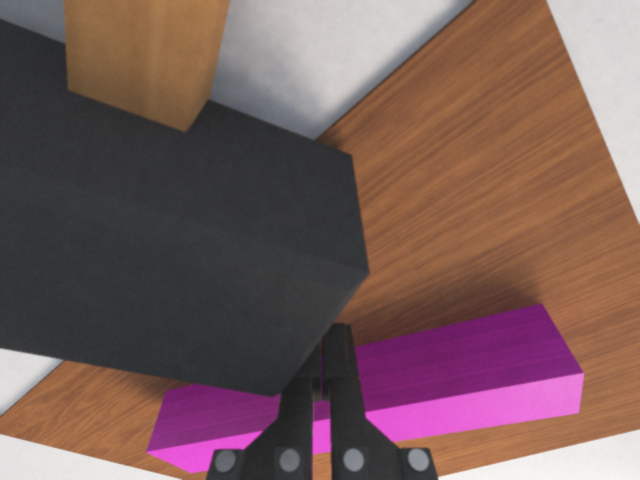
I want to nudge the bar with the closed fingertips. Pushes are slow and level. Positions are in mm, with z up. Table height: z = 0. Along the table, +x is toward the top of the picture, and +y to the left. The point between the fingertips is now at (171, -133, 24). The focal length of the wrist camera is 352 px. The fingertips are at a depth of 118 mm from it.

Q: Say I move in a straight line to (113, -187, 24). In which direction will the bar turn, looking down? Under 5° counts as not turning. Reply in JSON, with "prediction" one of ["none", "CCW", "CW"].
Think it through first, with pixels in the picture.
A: The push goes from (320, 336) to (441, 410).
In the picture, it goes mostly right.
The center of mass is at (341, 400). Projected to the push's height, it's at (342, 419).
The push's line passes above the center of mass.
Pushing right, above the center of mass, turns it clockwise.
Answer: {"prediction": "CW"}
